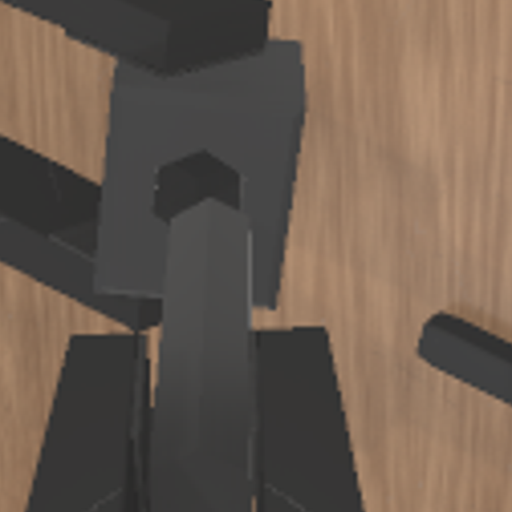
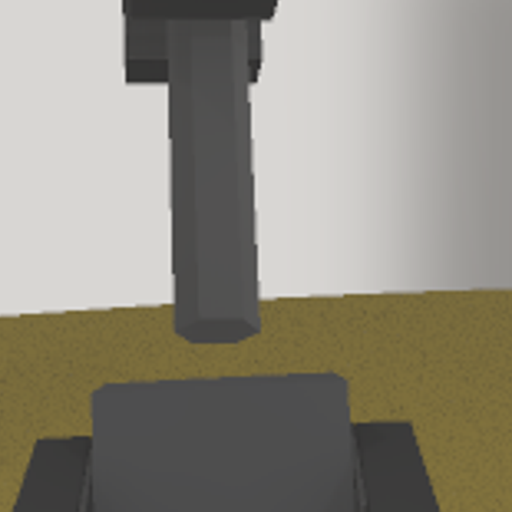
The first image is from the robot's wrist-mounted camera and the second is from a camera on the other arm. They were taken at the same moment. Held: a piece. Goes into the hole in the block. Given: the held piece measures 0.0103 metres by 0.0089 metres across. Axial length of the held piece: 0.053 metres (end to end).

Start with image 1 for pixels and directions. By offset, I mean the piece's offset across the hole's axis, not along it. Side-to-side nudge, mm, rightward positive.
-1.8 mm
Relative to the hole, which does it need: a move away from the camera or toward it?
toward
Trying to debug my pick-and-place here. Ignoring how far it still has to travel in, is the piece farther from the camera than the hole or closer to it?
Farther
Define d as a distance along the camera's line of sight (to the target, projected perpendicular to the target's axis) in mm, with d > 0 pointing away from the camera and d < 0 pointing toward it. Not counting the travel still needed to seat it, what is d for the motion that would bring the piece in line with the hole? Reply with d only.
-1.0
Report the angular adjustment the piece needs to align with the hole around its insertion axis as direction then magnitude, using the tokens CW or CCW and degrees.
CW 8
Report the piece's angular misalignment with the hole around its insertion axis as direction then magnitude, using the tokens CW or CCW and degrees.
CCW 8
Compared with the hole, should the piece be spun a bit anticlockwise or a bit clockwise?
clockwise
